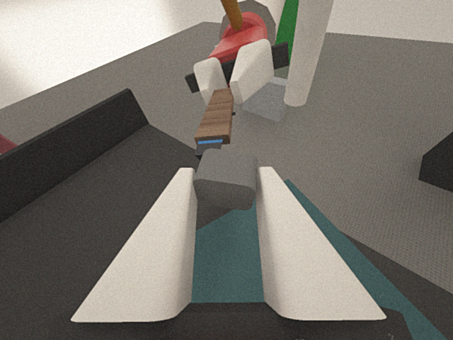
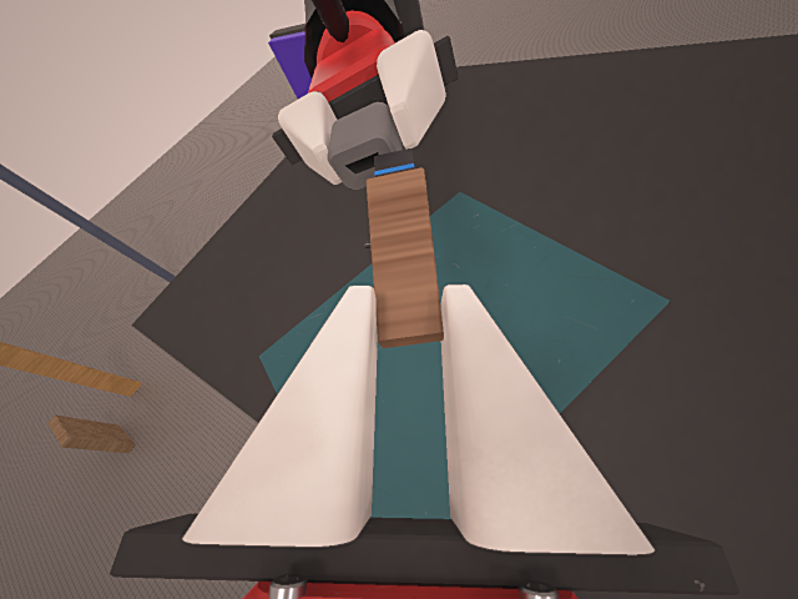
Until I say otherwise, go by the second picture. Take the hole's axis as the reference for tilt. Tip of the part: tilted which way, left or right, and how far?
3° to the left
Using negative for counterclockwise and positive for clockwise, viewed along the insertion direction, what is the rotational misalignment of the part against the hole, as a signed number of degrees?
+12°
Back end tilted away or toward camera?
toward
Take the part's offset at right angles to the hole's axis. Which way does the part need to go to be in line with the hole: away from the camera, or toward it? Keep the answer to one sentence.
It needs to go away from the camera.
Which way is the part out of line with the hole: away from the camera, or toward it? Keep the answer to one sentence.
It is out of line toward the camera.
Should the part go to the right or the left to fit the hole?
It should go to the left.
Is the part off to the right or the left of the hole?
It's off to the right.
